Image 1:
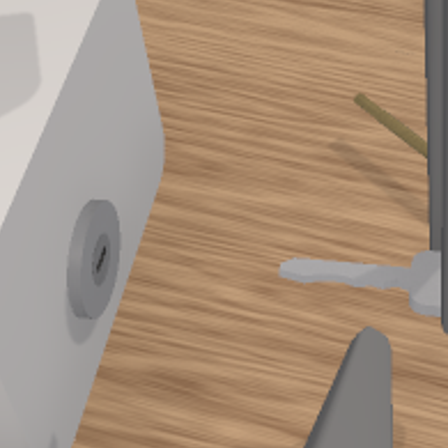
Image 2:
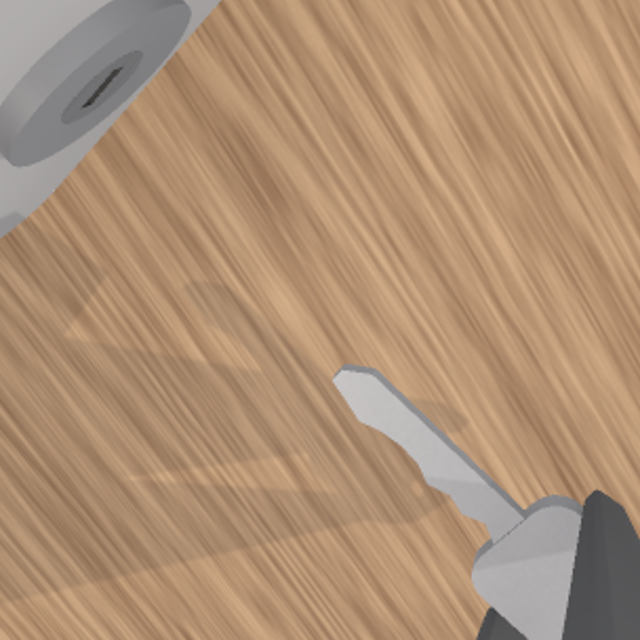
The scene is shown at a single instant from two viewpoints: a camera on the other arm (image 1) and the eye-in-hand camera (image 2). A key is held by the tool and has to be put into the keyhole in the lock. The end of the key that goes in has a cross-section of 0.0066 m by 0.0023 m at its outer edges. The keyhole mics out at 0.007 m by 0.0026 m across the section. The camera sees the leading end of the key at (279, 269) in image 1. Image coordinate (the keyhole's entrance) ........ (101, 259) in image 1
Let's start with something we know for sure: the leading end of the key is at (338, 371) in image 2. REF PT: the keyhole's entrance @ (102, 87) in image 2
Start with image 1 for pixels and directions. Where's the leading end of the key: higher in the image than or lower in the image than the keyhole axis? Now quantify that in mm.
Higher, 1 mm

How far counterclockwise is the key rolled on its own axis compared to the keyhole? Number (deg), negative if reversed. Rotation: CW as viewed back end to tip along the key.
-9

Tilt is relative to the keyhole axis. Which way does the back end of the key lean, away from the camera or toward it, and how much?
Away from the camera, 5 degrees.

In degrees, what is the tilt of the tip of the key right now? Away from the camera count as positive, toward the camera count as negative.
-5°

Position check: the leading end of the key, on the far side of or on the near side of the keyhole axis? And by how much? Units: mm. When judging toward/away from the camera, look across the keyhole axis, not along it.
Near side, 2 mm

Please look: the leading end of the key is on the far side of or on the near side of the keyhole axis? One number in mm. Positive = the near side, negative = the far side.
2

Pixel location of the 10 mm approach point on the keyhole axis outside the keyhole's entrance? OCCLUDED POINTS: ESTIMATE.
(143, 262)

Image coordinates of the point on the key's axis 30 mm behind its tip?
(407, 280)

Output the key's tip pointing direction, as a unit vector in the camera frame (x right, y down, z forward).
[-0.99, -0.09, -0.06]

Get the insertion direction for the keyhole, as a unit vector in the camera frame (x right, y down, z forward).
[-1.00, -0.07, 0.03]

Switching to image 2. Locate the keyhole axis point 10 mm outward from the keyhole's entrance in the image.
(163, 155)

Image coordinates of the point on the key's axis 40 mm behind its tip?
(555, 574)

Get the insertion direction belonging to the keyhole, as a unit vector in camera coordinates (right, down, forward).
[-0.64, -0.72, -0.25]

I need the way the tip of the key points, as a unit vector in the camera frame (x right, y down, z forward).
[-0.70, -0.66, -0.29]

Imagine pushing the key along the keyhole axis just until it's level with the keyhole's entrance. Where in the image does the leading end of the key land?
(88, 95)

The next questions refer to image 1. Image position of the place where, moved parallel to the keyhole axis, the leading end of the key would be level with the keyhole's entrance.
(98, 256)

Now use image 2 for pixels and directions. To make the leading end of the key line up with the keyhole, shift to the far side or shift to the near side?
Far side

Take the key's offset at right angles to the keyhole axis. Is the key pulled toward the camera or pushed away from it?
pulled

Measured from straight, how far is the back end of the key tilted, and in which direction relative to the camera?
2°, away from the camera

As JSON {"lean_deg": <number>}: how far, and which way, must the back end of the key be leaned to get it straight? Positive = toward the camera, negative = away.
{"lean_deg": 2}
